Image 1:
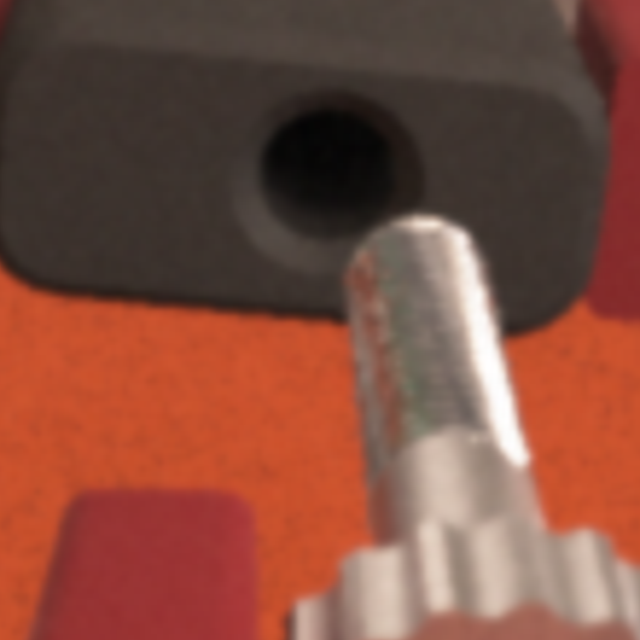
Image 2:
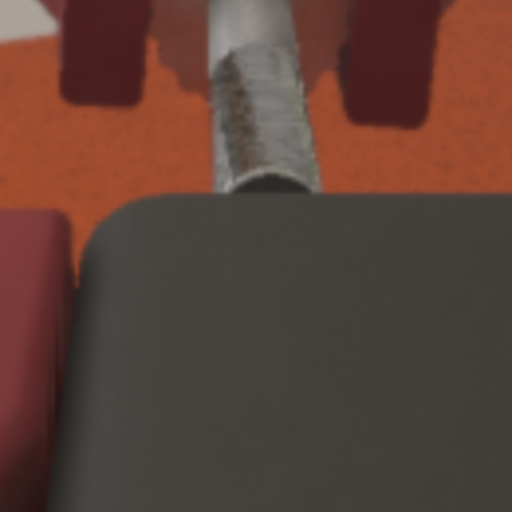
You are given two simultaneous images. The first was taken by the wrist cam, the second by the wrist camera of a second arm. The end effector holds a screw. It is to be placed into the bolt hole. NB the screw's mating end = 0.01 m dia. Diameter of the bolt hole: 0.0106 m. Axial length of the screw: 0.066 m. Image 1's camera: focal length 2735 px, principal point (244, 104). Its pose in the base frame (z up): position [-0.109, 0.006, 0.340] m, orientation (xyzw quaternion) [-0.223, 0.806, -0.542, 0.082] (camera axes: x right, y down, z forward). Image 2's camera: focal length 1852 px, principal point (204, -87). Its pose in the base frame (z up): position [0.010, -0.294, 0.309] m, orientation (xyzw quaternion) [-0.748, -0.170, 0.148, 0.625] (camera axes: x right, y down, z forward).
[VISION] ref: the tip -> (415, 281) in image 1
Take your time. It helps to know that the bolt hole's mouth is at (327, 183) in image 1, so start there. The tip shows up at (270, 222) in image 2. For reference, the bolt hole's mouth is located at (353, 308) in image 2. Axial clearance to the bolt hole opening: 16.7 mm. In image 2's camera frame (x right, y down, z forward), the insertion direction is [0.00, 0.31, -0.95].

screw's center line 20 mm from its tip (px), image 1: (436, 405)
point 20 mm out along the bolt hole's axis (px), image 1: (336, 271)
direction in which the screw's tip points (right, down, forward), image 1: [0.00, -0.32, 0.95]
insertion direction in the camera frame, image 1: [0.00, -0.27, 0.96]
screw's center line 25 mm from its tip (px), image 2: (259, 117)
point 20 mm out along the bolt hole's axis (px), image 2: (335, 191)
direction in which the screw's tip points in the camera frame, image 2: [0.01, 0.26, -0.97]
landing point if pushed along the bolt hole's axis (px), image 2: (278, 323)
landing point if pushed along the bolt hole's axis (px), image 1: (402, 206)

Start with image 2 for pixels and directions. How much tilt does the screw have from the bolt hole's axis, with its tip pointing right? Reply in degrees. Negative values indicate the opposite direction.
0.9

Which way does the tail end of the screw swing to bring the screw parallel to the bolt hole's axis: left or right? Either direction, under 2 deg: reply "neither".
neither

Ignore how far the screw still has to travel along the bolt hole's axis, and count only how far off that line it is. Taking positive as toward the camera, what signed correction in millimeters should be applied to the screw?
+1 mm

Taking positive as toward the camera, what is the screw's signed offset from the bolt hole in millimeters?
-1 mm

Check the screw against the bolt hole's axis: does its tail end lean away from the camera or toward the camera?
away

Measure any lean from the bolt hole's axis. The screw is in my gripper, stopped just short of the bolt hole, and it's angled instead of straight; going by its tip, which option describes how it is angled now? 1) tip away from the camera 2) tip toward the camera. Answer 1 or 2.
2

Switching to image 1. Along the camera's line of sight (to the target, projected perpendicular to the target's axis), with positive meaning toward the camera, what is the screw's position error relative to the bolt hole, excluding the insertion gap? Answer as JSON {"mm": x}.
{"mm": -3}

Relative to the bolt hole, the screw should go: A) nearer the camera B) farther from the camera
A
